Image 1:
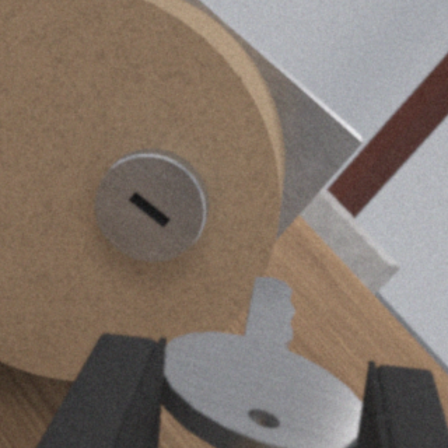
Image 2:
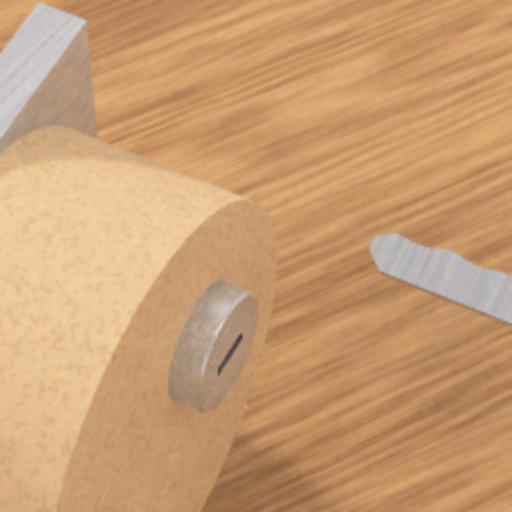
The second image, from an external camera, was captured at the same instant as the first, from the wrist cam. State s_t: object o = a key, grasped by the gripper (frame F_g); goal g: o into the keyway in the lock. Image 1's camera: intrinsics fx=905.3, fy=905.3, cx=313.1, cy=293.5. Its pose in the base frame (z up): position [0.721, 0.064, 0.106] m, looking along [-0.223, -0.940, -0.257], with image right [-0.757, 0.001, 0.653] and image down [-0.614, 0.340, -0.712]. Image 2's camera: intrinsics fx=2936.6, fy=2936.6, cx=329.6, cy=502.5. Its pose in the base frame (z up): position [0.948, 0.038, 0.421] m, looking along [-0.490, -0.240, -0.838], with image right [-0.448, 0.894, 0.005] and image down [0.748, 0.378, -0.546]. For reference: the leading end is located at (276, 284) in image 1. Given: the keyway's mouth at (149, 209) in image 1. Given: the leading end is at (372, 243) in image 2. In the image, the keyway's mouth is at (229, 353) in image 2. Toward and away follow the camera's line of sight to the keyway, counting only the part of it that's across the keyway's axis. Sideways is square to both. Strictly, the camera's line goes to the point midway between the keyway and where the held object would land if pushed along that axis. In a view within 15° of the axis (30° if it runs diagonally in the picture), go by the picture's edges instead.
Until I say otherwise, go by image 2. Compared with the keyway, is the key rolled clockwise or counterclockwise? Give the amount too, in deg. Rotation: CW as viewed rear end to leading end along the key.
counterclockwise, 20 deg

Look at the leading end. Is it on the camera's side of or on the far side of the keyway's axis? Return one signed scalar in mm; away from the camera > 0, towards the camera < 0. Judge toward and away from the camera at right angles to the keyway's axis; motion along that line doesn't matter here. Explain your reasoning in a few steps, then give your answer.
Image 2: leading end at (372, 243), keyway at (229, 353)
Image 1: leading end at (276, 284), keyway at (149, 209)
Let g be the gap along the axis, d the offset away from image 2's camera, and s the offset downward in image 2
s ≈ -23.9 mm
In image 2 it looks 14.0 mm out along the axis: 0.96 g + 0.29 d + 0.01 s = 14.0
In image 1 it looks -1.3 mm out along the axis: 0.3 g + 0.84 d + 0.46 s = -1.3
Solving: g = 12.7 mm, d = 7.0 mm
Answer: 7.0

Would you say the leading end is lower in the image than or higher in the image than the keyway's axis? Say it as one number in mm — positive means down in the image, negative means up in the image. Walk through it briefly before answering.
Leading end at (372, 243), keyway at (229, 353)
Gap along the axis ≈ 12.7 mm
Pushed straight in, it lands at (299, 214)
Its miss has a component of 154.9 px up in the image
Scale that way ≈ 6.49 px/mm
Offset = 154.9 / 6.49 = 23.9 mm
Answer: -23.9

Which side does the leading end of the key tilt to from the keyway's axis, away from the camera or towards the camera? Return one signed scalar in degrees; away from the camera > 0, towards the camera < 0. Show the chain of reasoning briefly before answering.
If it were straight, the key would be seen about 75° from end-on
It's seen about 75° from end-on
Its rear end leans 75 - 75 = 0°
Answer: 0
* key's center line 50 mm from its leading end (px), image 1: (260, 426)
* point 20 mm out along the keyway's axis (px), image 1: (128, 241)
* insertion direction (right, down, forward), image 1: [0.00, -0.34, 0.94]
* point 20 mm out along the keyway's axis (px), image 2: (346, 401)
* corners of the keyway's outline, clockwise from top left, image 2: (241, 330), (241, 339), (217, 376), (217, 368)
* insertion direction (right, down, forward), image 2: [-0.89, -0.38, 0.24]
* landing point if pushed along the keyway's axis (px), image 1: (278, 261)

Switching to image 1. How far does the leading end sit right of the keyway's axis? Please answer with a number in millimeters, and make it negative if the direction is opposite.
24.8

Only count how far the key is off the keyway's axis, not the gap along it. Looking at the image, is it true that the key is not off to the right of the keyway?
No
